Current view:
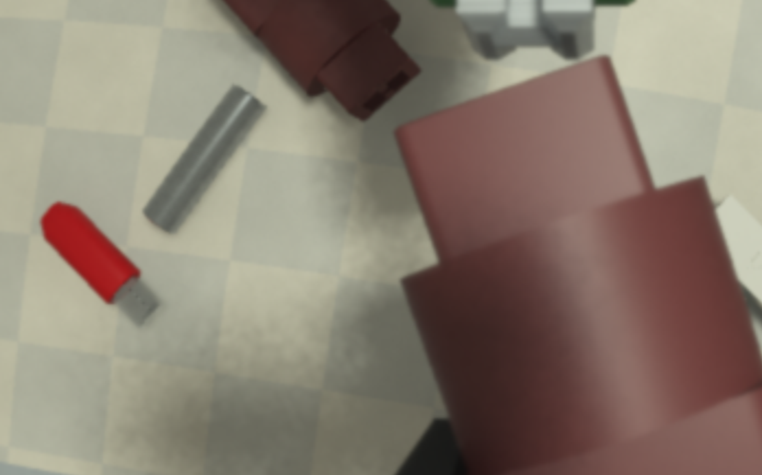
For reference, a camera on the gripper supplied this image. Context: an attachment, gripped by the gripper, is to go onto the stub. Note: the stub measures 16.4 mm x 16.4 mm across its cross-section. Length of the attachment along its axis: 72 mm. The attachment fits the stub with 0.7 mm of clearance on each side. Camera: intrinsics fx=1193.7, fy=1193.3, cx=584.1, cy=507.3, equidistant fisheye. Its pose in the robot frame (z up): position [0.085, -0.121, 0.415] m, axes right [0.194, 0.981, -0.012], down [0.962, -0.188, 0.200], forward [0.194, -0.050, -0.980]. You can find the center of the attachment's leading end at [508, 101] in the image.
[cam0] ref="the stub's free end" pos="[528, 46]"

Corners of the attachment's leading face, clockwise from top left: [389, 129], [609, 52], [609, 80], [424, 145]
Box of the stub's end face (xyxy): [475, 31, 578, 60]
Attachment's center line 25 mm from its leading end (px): [571, 284]
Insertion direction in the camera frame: [0.02, -1.00, -0.08]
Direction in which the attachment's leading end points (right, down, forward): [-0.32, -0.92, -0.21]
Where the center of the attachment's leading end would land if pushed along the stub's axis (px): [509, 47]
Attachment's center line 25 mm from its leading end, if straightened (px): [503, 294]
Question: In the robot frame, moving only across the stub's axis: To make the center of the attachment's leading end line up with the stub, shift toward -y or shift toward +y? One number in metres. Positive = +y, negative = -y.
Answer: 0.002
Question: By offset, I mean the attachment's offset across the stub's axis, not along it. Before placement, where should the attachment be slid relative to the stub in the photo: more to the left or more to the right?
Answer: It should be slid more to the right.
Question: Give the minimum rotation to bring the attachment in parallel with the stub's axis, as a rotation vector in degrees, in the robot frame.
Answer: [1, -8, -20]
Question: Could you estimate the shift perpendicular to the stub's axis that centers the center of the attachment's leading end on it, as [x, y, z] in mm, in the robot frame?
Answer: [0.4, 2.4, 0.8]
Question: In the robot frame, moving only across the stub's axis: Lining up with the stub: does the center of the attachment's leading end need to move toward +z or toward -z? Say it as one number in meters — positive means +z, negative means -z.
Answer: 0.001
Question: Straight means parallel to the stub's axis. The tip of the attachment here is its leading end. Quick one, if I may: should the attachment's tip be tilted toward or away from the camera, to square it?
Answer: Away
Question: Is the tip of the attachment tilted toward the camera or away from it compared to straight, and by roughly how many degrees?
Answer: Toward the camera, 7°
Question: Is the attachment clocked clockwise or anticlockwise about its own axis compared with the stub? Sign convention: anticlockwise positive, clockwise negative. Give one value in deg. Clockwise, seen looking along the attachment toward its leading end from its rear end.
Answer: 1
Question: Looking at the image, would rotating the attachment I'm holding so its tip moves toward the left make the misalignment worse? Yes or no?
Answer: Yes
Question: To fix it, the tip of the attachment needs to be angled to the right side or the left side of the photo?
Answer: It needs to be angled to the right side.
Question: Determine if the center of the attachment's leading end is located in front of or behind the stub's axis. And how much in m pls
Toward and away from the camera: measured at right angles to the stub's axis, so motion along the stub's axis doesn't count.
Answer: 0.001 m behind
